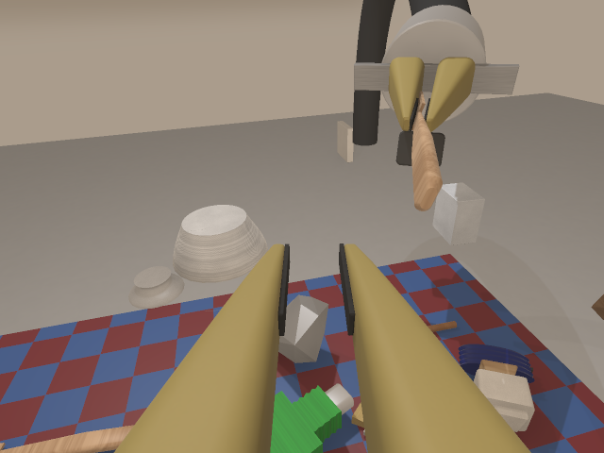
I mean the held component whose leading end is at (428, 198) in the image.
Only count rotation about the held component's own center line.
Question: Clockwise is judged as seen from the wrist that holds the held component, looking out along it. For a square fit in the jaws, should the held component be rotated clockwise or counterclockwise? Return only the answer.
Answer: clockwise
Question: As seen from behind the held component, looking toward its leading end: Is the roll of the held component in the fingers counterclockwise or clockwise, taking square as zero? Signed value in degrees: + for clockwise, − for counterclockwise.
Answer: -17
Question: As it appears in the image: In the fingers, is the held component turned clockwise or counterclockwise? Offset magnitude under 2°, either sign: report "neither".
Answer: clockwise
